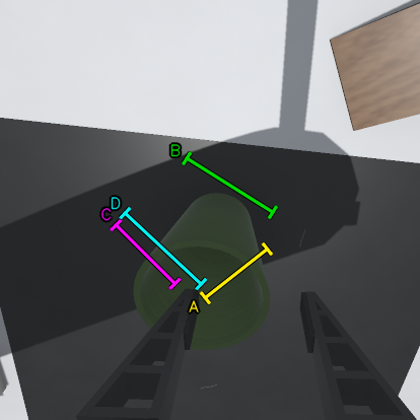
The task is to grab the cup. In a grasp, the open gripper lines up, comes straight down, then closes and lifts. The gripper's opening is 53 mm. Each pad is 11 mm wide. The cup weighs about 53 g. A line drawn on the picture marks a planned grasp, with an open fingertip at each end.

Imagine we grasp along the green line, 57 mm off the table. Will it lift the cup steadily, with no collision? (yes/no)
no
